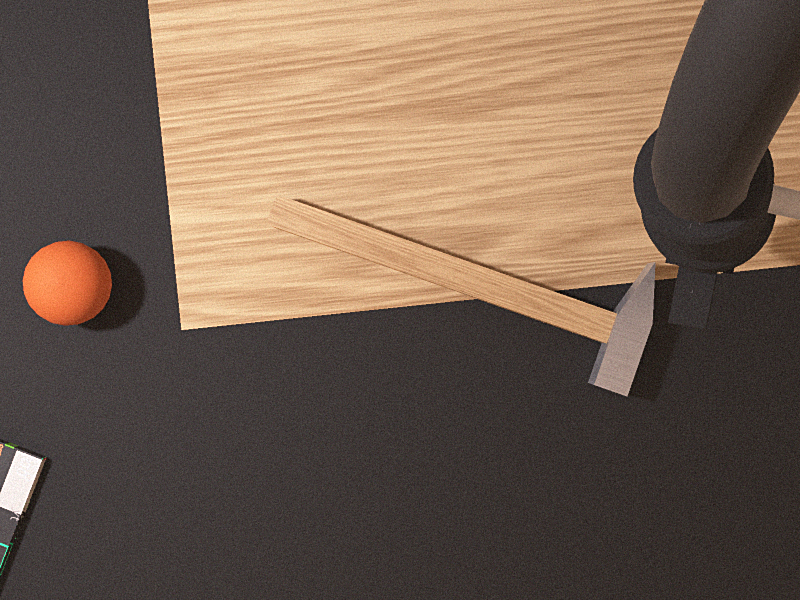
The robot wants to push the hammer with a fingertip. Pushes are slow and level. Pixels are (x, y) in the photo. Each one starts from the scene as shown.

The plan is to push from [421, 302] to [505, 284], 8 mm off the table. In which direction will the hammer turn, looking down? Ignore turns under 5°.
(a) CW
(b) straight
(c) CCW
a

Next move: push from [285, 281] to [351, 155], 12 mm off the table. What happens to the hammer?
It slides, and turns clockwise by about 20° (seen from above).

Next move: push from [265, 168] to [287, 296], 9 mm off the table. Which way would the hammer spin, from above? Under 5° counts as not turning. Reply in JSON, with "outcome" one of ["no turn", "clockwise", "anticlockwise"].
{"outcome": "anticlockwise"}

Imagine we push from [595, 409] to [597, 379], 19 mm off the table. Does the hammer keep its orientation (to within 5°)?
Yes
